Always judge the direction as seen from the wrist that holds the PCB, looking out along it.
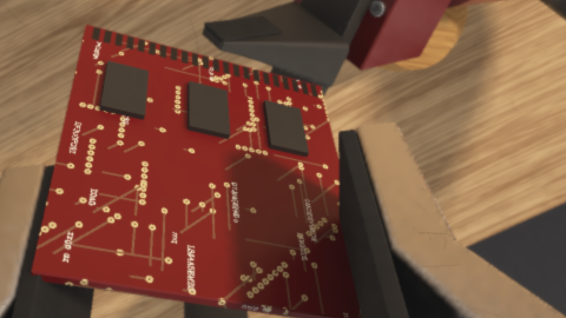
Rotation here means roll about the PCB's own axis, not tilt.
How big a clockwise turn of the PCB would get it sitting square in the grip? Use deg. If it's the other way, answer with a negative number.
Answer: -26.5
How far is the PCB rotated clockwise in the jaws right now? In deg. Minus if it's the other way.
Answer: 26.5
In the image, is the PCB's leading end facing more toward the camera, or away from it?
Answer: away
